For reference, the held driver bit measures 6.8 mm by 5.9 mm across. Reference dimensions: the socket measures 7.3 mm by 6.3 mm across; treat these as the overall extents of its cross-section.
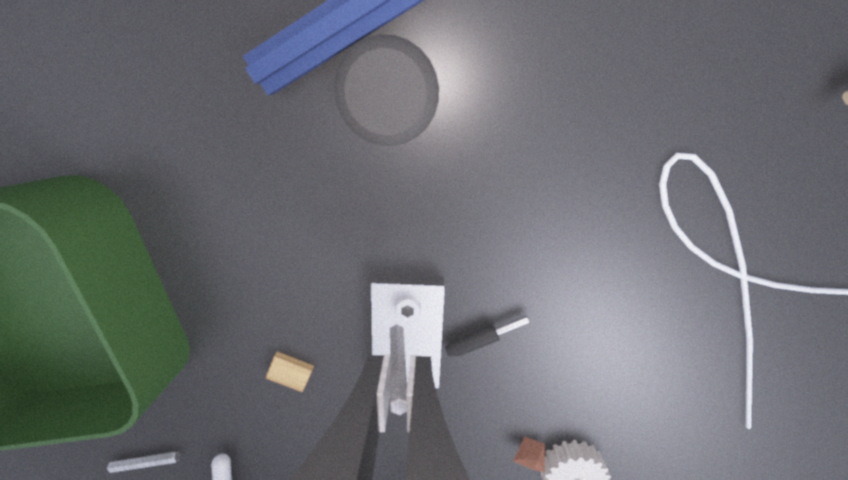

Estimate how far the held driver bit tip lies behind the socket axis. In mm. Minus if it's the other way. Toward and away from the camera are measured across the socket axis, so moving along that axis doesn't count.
-4
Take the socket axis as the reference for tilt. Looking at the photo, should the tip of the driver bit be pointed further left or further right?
It should be pointed further right.
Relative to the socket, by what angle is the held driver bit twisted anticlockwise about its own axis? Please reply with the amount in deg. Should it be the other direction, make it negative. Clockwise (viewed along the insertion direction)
2
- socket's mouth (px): [407, 311]
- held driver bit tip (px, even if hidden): [396, 330]
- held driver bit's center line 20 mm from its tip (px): [397, 359]
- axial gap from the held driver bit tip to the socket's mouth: 23 mm
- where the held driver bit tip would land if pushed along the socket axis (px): [401, 303]
